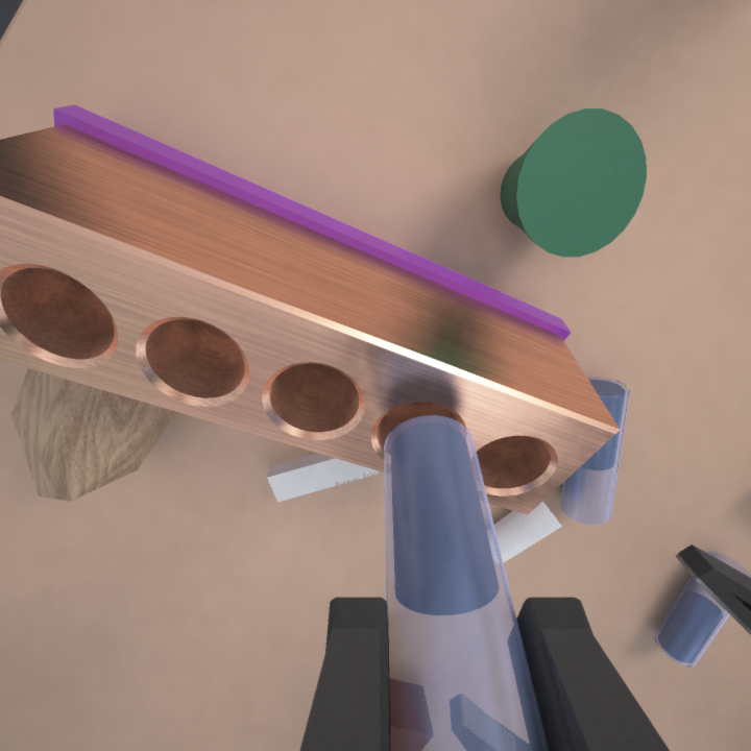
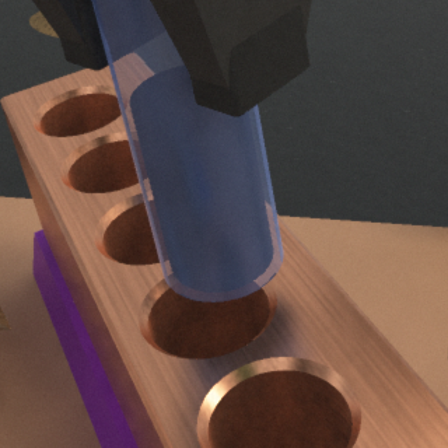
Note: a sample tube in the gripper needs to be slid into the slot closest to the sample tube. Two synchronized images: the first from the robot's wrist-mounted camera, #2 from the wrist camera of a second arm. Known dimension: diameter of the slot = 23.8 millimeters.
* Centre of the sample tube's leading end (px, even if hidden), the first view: [428, 445]
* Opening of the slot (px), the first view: [418, 437]
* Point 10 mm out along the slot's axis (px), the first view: [421, 465]
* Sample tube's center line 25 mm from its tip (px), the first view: [439, 531]
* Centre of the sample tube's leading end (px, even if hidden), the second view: [223, 264]
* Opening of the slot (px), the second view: [206, 307]
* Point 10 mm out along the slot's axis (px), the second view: [197, 267]
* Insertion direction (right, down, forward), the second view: [0.19, 0.85, 0.49]
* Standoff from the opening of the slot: 7.8 mm
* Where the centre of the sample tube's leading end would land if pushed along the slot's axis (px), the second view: [230, 295]
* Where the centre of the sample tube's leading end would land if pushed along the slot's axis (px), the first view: [425, 424]
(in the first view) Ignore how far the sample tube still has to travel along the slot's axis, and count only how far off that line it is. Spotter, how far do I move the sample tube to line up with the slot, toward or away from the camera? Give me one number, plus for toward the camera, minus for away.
-4.7 mm
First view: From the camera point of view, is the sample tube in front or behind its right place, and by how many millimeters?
In front, 4.7 mm
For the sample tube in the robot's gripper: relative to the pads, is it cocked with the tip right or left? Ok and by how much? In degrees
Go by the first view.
0.0 deg
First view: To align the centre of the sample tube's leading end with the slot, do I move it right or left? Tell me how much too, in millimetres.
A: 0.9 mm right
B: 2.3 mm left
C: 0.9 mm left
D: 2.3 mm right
B
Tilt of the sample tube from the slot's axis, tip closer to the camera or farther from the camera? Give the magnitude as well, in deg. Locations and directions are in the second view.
0.0 deg
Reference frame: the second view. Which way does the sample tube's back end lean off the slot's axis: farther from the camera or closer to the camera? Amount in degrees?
0.0 deg
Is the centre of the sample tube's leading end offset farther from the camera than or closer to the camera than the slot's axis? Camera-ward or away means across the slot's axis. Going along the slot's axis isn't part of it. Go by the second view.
Farther
